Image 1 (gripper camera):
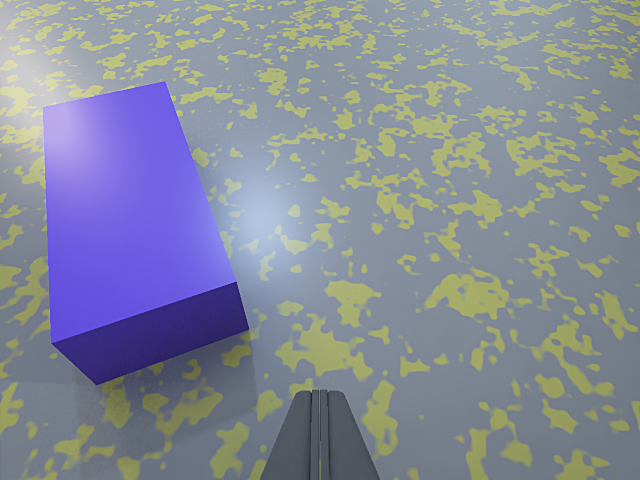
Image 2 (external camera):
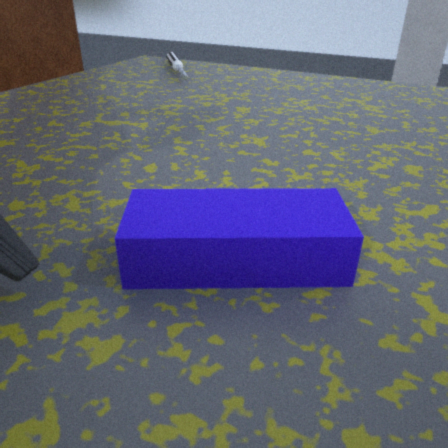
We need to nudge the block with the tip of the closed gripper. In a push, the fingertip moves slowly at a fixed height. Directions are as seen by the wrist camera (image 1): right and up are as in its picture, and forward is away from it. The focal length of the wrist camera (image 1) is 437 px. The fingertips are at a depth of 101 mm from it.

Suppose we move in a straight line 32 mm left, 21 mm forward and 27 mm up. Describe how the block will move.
It slides along with almost no turn.

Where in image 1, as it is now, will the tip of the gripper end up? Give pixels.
(204, 275)

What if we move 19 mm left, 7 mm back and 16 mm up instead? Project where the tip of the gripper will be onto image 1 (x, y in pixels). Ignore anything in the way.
(231, 333)

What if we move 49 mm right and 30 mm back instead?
(619, 464)
